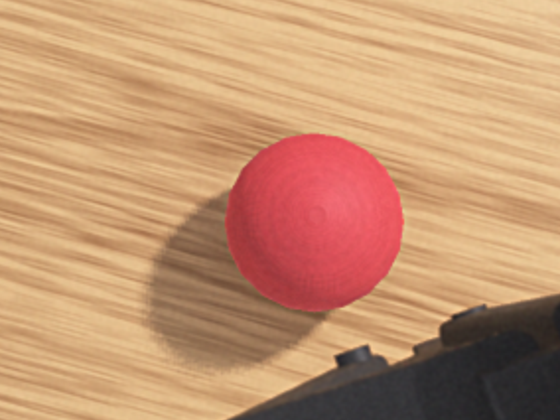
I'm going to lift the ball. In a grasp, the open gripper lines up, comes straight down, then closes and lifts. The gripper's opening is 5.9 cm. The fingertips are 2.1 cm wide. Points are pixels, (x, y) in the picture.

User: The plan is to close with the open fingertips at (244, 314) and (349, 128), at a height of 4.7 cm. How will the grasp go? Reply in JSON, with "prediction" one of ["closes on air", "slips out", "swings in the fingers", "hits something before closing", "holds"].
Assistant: {"prediction": "slips out"}
